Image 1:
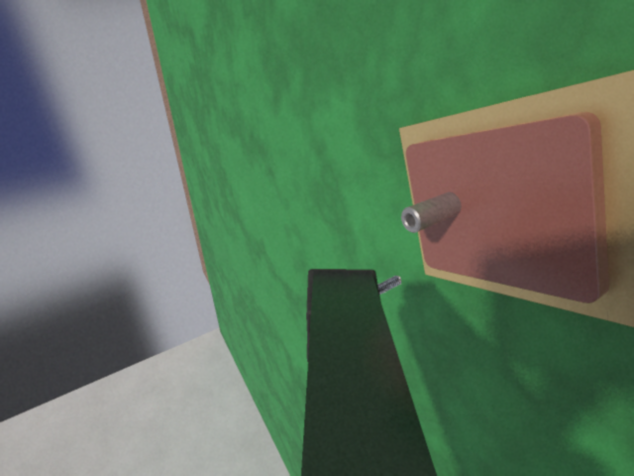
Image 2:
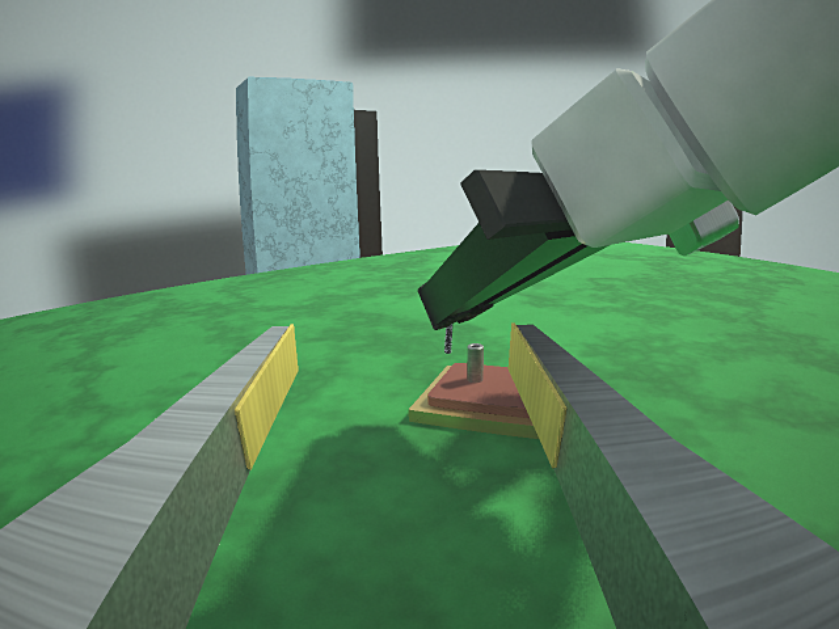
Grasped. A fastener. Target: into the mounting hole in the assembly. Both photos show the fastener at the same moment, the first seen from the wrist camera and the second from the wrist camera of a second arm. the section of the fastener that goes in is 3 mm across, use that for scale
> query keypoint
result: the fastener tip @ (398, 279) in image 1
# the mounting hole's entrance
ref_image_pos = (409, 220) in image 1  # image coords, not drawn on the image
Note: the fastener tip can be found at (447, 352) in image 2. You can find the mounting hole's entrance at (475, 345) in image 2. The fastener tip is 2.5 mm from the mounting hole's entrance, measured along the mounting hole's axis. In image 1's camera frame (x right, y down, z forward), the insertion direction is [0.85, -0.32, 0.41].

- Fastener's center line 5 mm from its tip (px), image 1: (386, 285)
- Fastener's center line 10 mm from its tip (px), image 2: (449, 329)
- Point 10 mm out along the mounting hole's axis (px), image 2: (475, 323)
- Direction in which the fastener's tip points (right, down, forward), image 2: [-0.04, 0.97, 0.25]
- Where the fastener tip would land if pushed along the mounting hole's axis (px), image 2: (447, 358)
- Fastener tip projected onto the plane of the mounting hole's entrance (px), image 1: (404, 276)

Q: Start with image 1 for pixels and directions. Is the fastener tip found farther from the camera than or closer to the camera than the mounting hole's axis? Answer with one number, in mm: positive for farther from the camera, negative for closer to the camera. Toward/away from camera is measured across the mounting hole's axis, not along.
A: 13.4

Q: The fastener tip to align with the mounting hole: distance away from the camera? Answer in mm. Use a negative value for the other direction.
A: -13.4

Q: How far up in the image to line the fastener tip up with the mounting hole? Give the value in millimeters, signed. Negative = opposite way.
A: 14.0

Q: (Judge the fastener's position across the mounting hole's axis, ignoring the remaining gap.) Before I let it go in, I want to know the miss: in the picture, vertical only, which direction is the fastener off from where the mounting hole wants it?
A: Down

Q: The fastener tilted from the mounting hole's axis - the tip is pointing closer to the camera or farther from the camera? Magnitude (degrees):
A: 4 deg farther

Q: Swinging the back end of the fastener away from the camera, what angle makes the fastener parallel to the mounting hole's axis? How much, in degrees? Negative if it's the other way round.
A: 4
